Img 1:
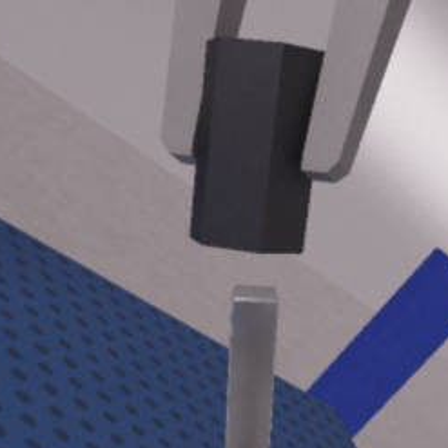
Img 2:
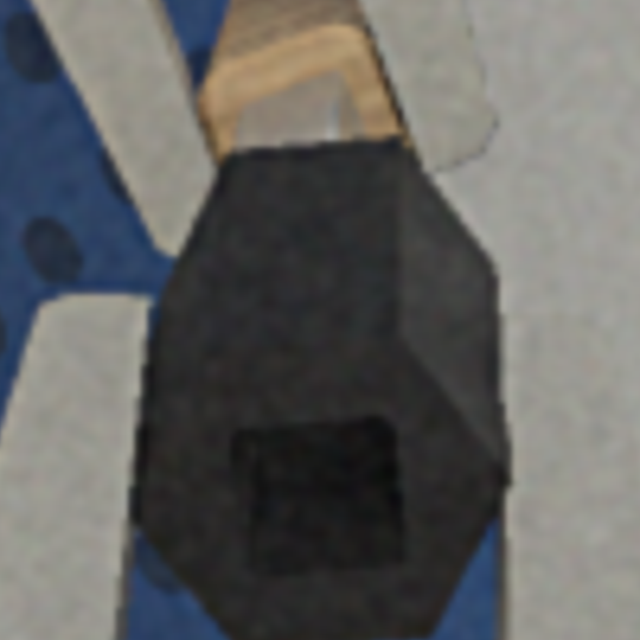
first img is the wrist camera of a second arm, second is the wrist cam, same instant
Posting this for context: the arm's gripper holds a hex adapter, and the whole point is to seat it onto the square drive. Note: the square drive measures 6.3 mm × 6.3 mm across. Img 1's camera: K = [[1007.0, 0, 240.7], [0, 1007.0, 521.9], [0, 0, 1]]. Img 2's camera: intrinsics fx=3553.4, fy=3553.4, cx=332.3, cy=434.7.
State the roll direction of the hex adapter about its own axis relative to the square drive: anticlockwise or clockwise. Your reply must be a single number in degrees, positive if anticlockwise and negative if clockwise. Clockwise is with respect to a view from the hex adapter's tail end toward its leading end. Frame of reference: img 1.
-16
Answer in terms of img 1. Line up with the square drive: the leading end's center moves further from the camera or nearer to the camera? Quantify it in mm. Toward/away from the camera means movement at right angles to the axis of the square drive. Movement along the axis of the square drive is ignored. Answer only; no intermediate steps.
0 mm
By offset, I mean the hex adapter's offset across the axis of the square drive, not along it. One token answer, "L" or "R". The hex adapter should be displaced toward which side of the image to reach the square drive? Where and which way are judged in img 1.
R
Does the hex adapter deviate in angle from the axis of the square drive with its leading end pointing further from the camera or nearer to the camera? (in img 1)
nearer
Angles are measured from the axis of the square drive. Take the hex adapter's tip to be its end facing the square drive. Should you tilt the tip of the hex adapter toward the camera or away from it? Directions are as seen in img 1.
away
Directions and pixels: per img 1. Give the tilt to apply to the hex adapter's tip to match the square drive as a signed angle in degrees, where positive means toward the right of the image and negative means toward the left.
+3°
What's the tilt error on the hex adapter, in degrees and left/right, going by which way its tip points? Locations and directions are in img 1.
3° left
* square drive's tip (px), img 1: x=255, y=291
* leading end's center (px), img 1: x=245, y=246
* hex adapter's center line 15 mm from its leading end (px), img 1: x=258, y=125
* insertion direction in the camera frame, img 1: [-0.05, 0.87, 0.49]
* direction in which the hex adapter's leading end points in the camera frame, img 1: [-0.11, 0.93, 0.35]
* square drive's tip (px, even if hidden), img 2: x=294, y=259
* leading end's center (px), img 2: x=327, y=278
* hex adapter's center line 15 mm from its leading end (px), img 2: x=322, y=407
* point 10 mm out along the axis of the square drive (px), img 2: x=288, y=304
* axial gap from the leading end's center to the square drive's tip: 6 mm
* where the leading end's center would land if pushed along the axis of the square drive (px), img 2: x=329, y=253
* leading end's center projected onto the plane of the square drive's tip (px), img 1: x=243, y=290
